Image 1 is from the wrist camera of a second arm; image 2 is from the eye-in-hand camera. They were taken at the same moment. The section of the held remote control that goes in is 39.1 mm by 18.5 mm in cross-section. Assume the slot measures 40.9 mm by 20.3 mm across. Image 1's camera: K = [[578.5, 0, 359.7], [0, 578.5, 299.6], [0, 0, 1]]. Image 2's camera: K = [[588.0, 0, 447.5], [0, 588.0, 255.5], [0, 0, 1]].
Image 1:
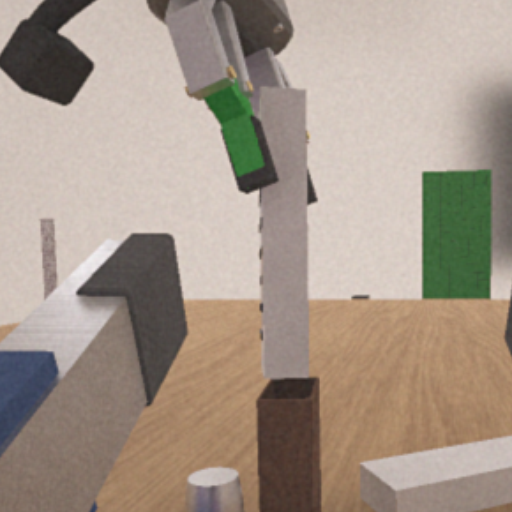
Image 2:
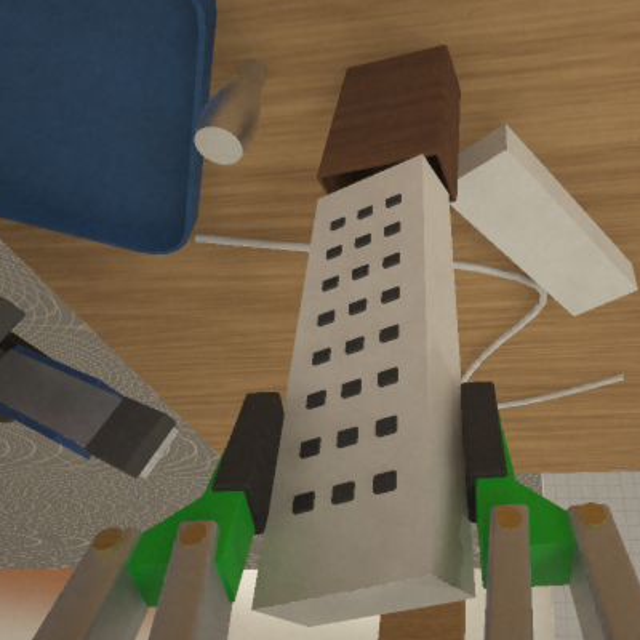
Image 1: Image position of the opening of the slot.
[290, 387]
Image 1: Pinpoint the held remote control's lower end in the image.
[283, 372]
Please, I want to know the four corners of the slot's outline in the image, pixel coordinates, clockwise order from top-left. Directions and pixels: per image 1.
[274, 377], [316, 377], [309, 398], [259, 399]
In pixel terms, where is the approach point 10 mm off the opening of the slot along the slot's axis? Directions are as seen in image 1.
[289, 365]
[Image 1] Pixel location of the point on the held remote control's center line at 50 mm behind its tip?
[282, 259]
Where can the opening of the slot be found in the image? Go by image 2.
[387, 189]
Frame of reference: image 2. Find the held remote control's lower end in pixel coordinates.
[383, 196]
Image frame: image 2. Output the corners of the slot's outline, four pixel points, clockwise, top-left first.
[320, 177], [436, 154], [453, 199], [344, 219]
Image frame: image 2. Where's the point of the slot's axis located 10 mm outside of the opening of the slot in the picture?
[384, 209]
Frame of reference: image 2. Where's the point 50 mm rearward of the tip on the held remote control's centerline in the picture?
[377, 317]
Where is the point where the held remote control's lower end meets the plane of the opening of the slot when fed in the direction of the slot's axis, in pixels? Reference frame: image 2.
[385, 183]
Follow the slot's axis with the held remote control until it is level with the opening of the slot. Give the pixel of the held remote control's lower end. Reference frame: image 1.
[284, 387]
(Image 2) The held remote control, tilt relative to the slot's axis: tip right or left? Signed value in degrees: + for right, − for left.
-4.1
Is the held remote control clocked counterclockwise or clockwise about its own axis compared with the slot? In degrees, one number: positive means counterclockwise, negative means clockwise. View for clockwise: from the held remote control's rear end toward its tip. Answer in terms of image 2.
10.9
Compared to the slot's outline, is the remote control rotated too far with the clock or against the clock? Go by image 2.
against
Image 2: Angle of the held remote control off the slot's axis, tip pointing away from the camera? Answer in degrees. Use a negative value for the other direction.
2.0
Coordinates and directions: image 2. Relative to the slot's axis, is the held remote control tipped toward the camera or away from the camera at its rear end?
Toward
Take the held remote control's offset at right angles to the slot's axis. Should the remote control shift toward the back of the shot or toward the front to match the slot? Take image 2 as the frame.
Toward the back
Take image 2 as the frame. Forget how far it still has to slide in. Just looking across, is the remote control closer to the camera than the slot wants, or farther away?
closer
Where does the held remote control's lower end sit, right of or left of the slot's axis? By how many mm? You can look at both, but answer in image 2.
Left, 1.0 mm
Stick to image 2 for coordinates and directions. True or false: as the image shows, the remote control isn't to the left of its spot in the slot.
False
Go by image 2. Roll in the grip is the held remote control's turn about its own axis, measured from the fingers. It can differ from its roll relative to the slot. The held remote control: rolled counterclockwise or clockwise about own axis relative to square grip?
Counterclockwise
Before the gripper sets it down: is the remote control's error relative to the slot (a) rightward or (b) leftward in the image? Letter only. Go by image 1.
b
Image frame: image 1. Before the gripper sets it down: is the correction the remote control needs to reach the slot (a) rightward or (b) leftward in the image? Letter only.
a
